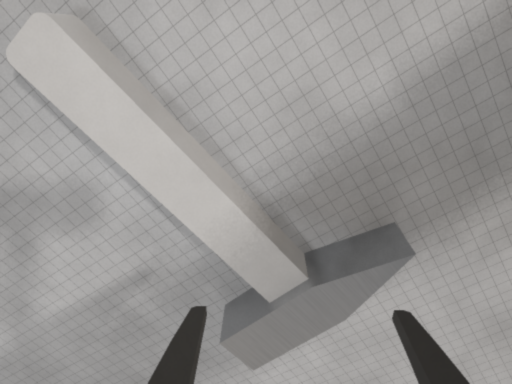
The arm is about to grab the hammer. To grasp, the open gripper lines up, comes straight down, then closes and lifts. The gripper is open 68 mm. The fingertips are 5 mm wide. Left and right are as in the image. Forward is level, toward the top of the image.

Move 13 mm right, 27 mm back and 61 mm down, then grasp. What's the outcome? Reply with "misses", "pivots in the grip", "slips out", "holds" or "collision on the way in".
collision on the way in

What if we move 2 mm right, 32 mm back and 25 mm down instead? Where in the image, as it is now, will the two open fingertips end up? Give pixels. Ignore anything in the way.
[224, 320] and [367, 323]

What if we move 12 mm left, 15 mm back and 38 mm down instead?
[195, 274] and [335, 277]
